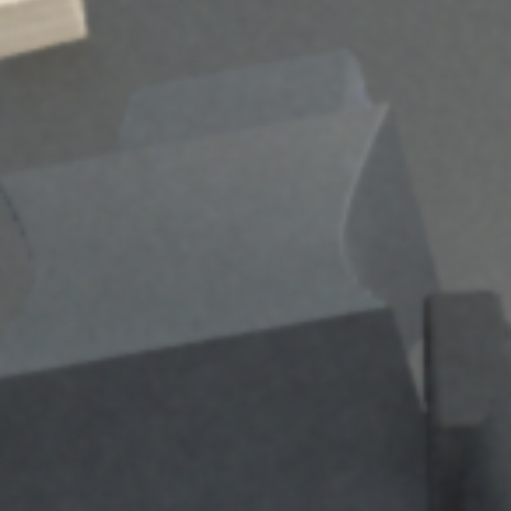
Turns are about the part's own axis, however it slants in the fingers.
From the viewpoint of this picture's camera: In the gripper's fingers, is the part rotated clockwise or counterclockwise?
Counterclockwise
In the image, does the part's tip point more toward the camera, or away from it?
Away
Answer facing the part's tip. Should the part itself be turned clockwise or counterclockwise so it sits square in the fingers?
Counterclockwise
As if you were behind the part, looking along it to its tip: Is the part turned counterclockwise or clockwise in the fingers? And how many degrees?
11 deg counterclockwise
